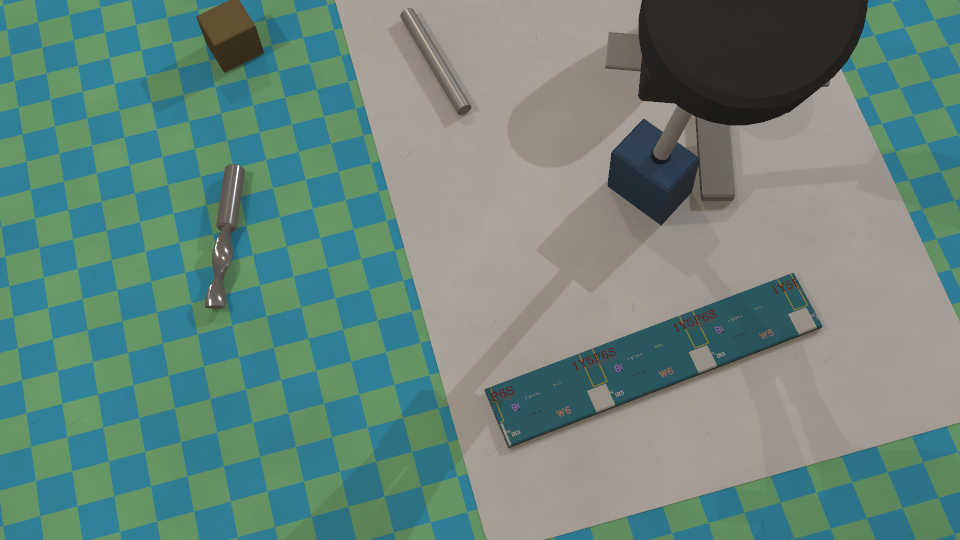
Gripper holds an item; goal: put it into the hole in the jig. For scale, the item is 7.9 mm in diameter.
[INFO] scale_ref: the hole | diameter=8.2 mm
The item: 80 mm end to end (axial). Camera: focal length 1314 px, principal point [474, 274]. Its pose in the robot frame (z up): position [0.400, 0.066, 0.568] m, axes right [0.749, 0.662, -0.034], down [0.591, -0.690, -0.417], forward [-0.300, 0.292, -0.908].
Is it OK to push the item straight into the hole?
Not yet. Tilt the item's top 10.0 degrees to the left and 2.7 degrees toward the viewer, pivoting on its lower end. Then push it straight in.

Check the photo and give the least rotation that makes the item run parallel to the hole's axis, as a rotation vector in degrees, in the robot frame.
[7, -7, 0]

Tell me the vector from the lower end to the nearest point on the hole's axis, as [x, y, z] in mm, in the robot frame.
[0.1, -0.1, 0.0]

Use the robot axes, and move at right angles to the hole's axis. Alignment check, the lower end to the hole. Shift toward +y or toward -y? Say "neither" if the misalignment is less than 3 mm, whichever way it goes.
neither

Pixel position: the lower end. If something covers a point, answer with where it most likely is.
[661, 153]

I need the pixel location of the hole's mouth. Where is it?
[660, 155]

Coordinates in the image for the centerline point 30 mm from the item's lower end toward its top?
[679, 120]

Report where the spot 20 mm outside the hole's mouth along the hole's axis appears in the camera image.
[664, 134]

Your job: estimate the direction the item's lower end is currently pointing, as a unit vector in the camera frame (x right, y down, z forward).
[-0.15, 0.42, 0.90]

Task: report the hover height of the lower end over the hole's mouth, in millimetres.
1.8 mm

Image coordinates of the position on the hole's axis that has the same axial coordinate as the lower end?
[660, 153]

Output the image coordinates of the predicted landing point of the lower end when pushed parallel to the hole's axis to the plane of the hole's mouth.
[660, 155]
